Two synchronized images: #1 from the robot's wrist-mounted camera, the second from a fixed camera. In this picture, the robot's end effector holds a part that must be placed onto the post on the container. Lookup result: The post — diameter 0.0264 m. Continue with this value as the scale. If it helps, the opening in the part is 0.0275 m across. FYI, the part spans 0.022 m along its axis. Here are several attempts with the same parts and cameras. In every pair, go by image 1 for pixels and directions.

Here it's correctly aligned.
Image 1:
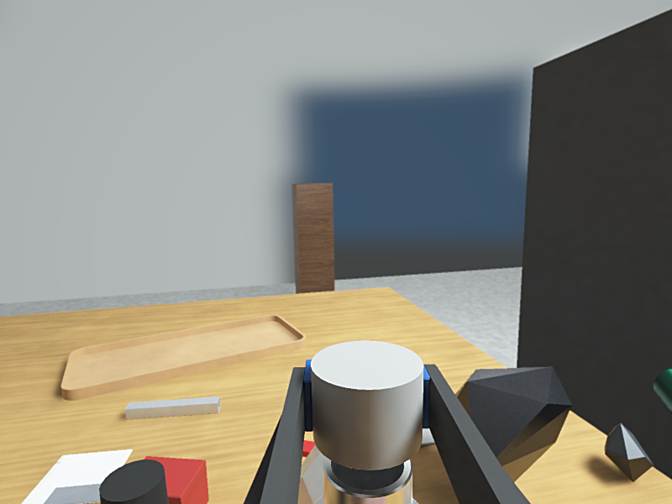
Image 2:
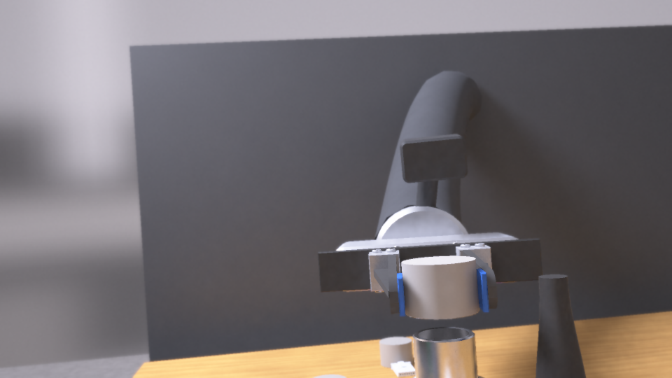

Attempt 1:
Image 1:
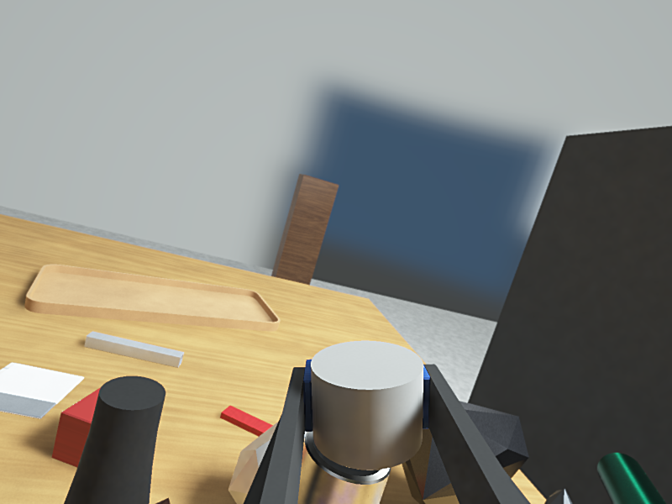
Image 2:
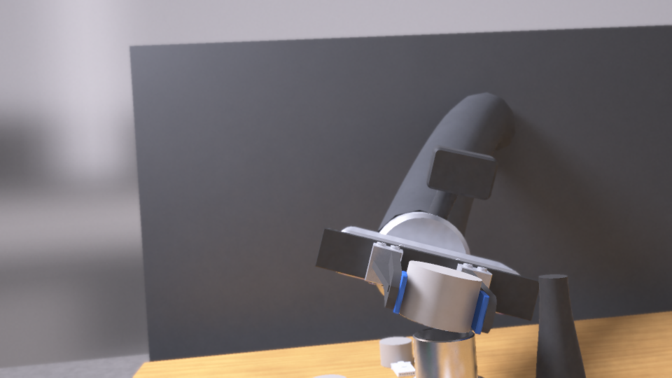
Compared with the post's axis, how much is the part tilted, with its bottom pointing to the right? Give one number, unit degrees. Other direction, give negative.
17
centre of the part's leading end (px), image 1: (367, 433)
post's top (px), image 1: (348, 448)
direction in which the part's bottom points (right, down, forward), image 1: [0.02, 0.99, 0.16]
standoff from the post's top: 5.9 mm

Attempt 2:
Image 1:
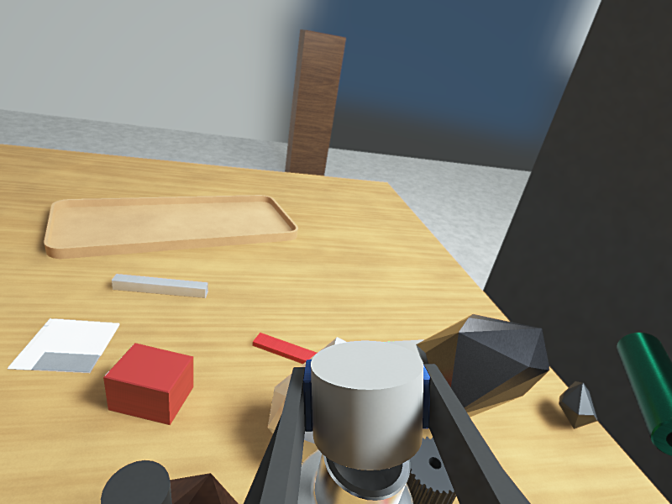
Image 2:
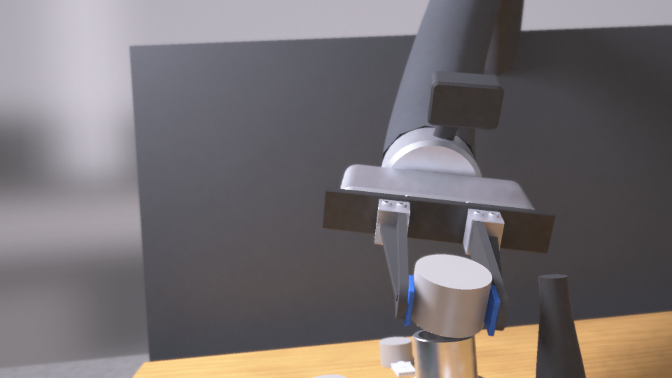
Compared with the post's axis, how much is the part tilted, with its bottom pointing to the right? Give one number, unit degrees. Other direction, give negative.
16
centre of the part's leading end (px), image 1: (367, 433)
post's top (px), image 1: (367, 454)
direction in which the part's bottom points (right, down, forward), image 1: [0.02, 0.99, 0.16]
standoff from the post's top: 7.2 mm

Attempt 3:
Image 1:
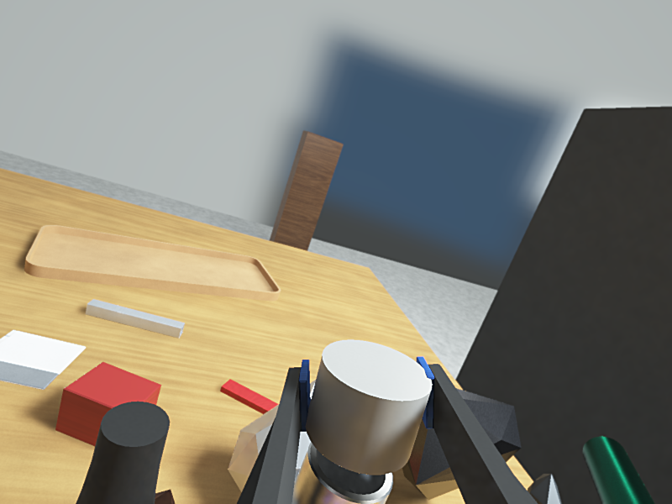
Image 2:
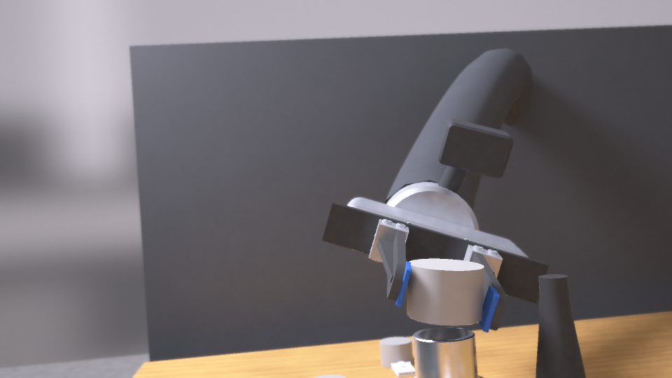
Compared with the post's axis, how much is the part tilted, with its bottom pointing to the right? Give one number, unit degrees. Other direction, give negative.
6
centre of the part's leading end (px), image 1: (357, 433)
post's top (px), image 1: (351, 462)
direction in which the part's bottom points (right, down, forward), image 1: [-0.23, 0.95, 0.21]
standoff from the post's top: 8.0 mm

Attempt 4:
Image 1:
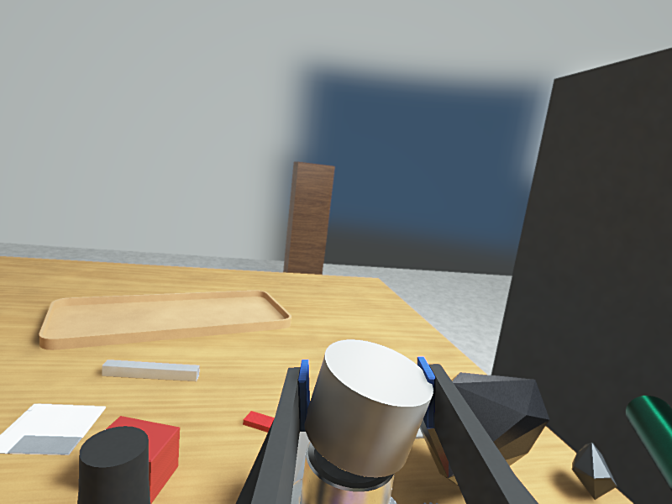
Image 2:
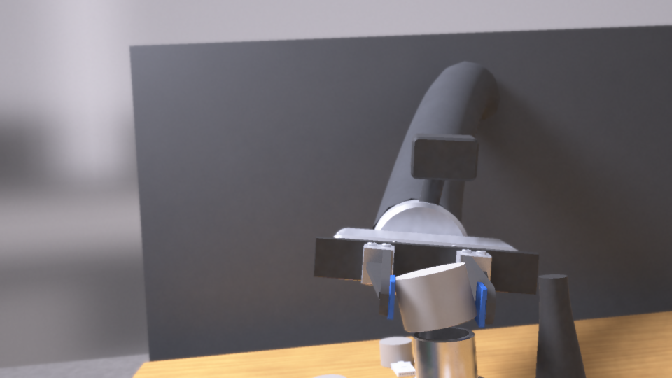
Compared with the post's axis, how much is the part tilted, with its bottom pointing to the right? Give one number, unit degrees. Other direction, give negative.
-10
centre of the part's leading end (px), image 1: (355, 433)
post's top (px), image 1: (351, 454)
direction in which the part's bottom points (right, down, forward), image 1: [-0.28, 0.93, 0.24]
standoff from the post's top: 5.5 mm

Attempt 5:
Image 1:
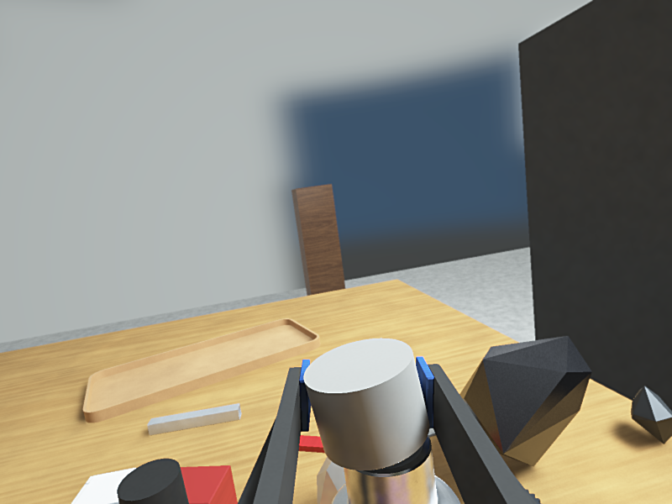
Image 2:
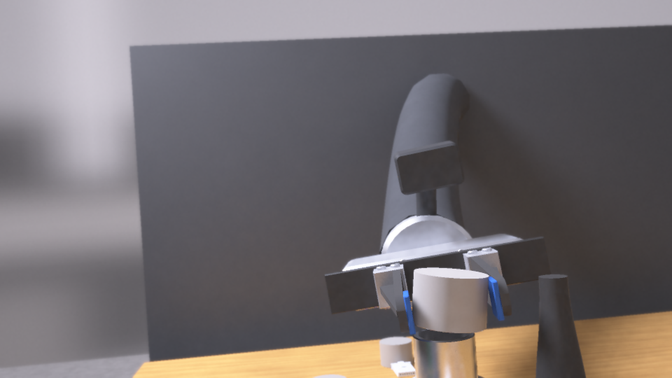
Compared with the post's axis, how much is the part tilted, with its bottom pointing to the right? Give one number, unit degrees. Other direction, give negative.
7
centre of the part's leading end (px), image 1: (375, 432)
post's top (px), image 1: (385, 443)
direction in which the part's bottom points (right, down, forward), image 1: [0.25, 0.96, 0.15]
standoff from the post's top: 3.9 mm
